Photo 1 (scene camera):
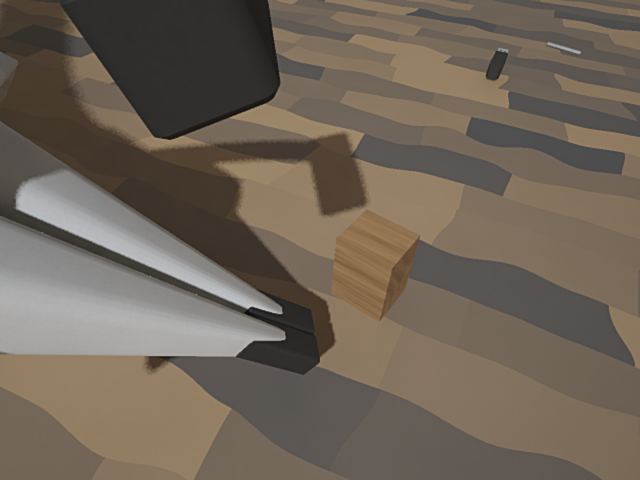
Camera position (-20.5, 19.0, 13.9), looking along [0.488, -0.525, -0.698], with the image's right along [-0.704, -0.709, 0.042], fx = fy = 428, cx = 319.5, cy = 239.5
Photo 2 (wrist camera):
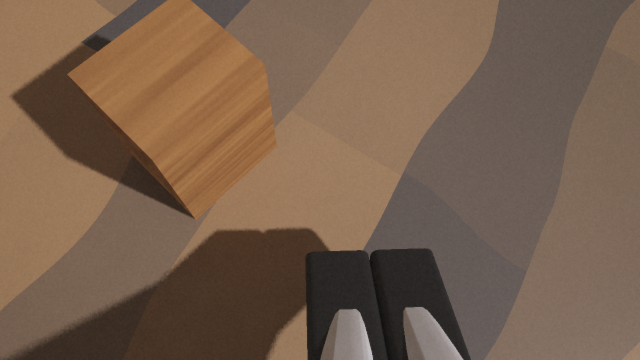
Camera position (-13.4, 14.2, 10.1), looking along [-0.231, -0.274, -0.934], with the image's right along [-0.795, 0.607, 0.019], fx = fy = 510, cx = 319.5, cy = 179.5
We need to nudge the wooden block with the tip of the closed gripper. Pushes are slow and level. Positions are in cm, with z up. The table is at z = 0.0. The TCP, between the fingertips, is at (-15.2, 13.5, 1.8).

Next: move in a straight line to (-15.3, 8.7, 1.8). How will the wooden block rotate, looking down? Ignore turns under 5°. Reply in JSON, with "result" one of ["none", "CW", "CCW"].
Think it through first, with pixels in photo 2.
The push goes from (368, 270) to (214, 62).
In photo 2, it goes mostly up.
The center of mass is at (188, 116). Projected to the push's height, it's at (185, 110).
The push's line passes right of the center of mass.
Pushing up, right of the center of mass, turns it counterclockwise.
Answer: {"result": "CCW"}

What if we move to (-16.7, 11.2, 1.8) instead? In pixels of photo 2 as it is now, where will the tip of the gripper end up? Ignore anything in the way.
(351, 116)
